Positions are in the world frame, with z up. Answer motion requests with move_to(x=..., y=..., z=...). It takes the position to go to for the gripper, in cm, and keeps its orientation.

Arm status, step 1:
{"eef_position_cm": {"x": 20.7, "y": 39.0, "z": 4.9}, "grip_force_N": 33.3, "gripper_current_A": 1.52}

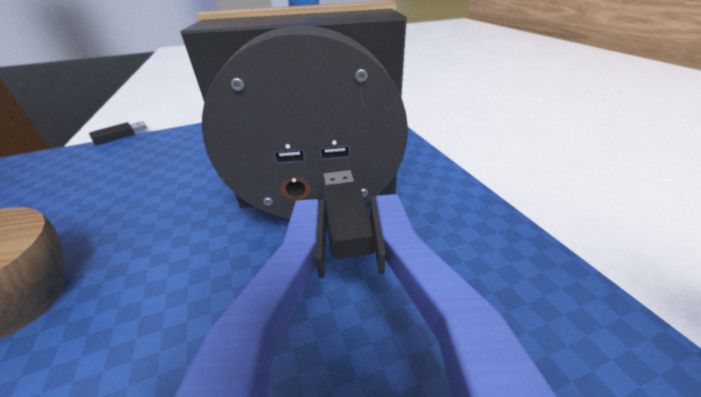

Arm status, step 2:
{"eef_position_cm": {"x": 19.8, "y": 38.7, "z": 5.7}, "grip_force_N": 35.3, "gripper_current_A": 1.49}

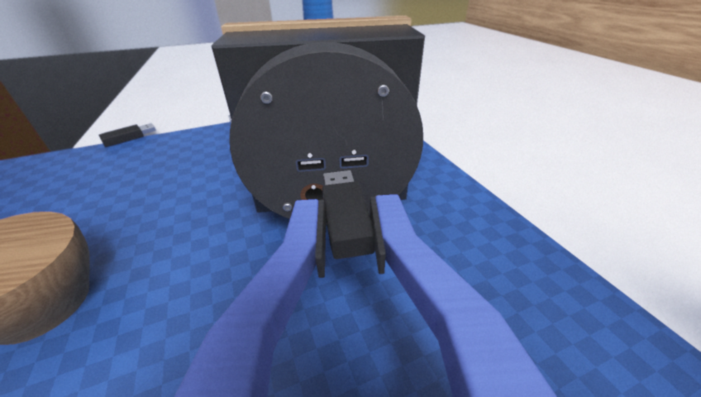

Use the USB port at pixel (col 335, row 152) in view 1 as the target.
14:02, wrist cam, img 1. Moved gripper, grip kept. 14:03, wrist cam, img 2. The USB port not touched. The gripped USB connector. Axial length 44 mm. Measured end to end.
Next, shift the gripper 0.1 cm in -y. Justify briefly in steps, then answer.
Now at {"x": 19.8, "y": 38.7, "z": 5.7}
Move by {"x": 0.0, "y": -0.1, "z": 0.0}
x: 19.8 + 0.0 = 19.8
y: 38.7 - 0.1 = 38.6
z: 5.7 + 0.0 = 5.7
So: move_to(x=19.8, y=38.6, z=5.7)
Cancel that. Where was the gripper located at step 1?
{"x": 20.7, "y": 39.0, "z": 4.9}
